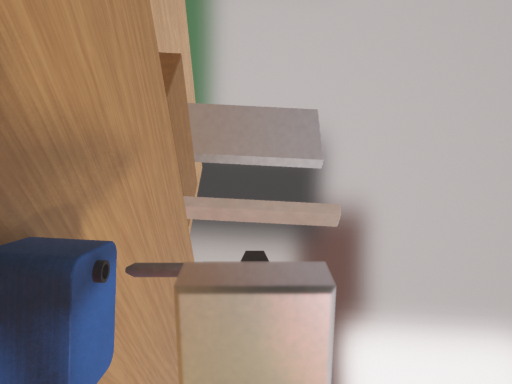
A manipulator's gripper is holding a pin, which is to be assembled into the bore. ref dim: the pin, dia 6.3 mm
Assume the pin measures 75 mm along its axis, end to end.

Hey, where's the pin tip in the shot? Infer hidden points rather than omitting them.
x=126, y=270
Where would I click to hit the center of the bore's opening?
x=105, y=271
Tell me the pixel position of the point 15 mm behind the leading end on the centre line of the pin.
x=160, y=269
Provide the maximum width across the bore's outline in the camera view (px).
16
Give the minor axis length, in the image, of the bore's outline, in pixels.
6
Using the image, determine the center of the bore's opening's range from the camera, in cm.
17.9 cm
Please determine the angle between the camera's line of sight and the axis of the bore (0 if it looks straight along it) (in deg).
69.3
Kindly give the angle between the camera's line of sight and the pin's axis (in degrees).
71.6
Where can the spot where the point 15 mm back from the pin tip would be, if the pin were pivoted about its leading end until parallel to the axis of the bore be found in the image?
x=160, y=271
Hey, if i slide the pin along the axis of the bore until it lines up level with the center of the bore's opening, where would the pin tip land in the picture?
x=107, y=269
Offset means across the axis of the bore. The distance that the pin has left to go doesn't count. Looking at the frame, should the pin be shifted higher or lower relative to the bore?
Lower
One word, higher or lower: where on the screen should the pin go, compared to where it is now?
lower
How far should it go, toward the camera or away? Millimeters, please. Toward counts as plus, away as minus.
+2.4 mm
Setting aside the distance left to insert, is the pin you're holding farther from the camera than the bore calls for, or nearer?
Farther
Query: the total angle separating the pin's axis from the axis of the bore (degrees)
3.0
